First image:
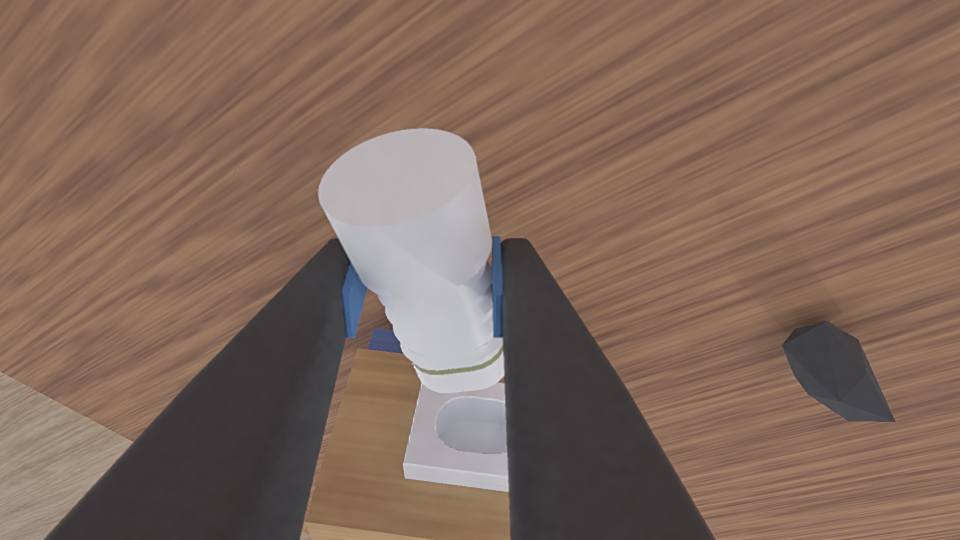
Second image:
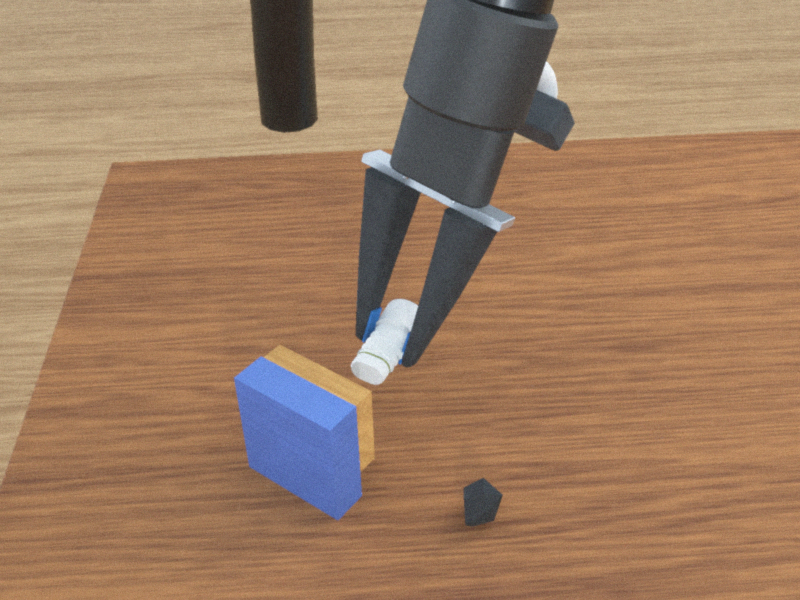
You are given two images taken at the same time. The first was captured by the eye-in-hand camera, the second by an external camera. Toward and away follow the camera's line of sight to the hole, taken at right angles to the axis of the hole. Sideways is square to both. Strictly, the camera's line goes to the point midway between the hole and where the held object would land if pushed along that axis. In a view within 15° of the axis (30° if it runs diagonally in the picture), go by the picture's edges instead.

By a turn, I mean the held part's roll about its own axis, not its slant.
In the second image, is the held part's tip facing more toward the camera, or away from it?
Toward
